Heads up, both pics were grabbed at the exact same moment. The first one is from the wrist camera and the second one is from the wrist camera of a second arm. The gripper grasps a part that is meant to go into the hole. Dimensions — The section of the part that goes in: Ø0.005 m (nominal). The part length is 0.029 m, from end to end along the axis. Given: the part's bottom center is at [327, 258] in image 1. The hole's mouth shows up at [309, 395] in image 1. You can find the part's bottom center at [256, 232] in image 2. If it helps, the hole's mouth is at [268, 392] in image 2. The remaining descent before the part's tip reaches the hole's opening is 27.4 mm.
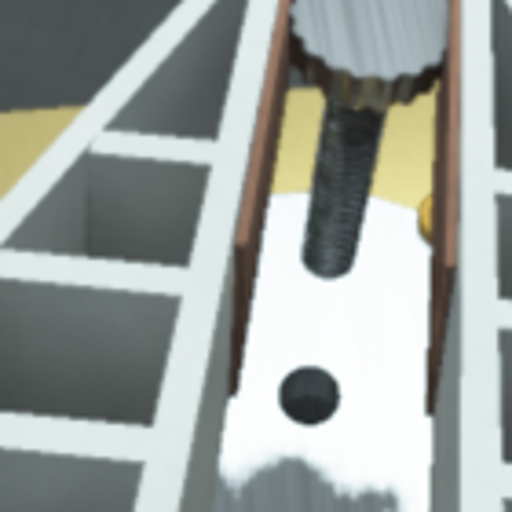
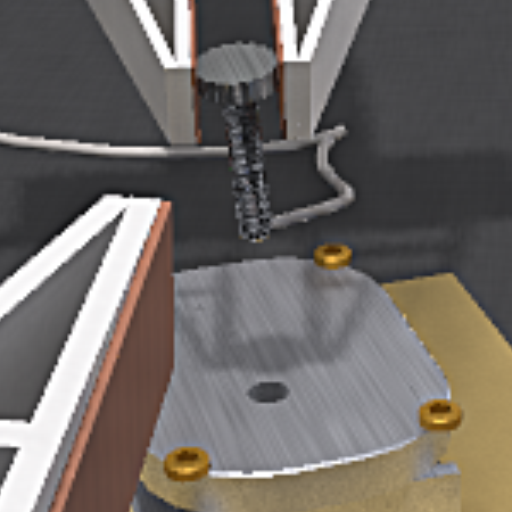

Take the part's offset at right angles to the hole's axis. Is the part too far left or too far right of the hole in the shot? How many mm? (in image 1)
Right, 0.7 mm
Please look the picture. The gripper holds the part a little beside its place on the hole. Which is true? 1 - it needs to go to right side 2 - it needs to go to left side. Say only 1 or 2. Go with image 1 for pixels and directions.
2
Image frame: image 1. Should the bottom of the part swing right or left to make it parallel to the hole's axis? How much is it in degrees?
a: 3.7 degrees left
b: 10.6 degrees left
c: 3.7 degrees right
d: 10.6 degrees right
c
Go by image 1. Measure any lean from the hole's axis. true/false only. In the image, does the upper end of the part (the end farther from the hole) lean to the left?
false
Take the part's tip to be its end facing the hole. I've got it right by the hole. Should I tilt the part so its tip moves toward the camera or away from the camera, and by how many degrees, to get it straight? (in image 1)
Tip away from the camera, 8.4°
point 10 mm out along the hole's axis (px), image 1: [312, 349]
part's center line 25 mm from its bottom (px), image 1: [366, 52]
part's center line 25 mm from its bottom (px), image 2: [238, 86]
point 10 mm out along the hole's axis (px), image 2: [265, 335]
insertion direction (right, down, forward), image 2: [0.00, 0.92, 0.40]
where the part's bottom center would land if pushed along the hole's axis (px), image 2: [264, 392]
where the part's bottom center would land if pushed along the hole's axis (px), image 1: [316, 395]
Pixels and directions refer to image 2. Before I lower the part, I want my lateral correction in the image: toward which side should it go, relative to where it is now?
The right.
